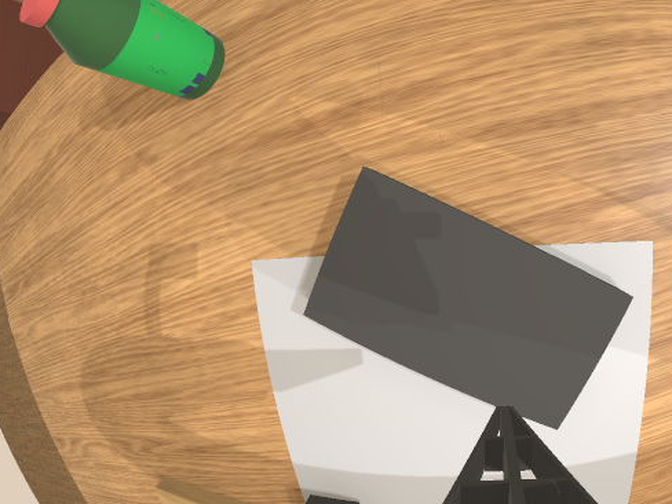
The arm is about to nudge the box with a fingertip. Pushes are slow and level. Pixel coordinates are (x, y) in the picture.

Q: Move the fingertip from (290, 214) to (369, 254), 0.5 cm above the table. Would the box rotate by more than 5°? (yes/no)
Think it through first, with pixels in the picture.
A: In the picture, it goes mostly right.
The center of mass is at (466, 303).
The push's line passes through the center of mass.
Pushing right, through the center of mass, slides it with almost no turn.
Answer: no
